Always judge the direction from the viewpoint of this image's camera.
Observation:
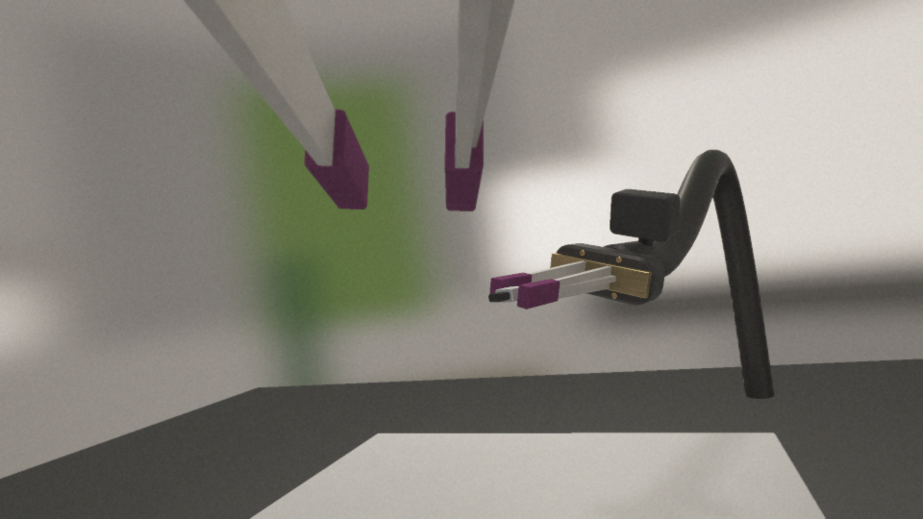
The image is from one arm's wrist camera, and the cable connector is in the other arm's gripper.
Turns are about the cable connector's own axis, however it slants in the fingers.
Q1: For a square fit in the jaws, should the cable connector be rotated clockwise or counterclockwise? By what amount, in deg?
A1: 16° clockwise
